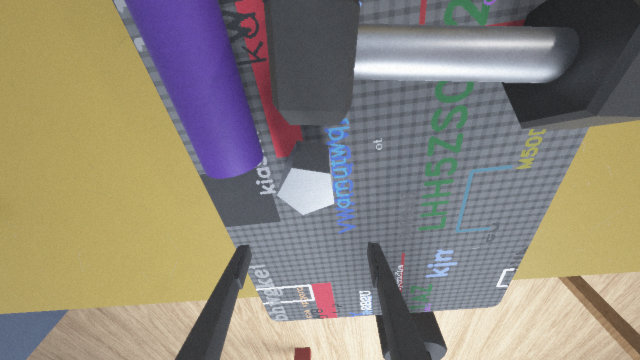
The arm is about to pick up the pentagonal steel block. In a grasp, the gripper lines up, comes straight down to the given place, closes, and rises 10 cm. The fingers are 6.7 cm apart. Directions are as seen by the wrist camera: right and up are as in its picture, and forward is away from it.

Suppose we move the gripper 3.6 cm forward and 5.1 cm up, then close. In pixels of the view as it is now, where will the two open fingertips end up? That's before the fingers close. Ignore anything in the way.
(265, 165) and (357, 162)

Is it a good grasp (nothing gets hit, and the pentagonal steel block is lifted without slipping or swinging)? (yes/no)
yes
